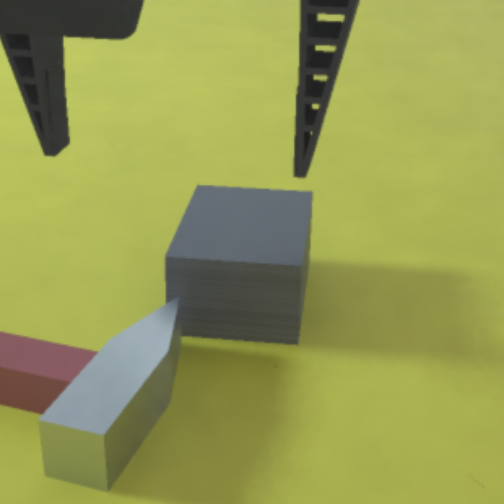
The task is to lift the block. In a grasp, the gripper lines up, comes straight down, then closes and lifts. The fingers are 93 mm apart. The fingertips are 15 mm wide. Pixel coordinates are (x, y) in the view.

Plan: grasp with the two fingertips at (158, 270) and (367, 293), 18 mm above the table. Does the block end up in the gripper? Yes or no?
Yes
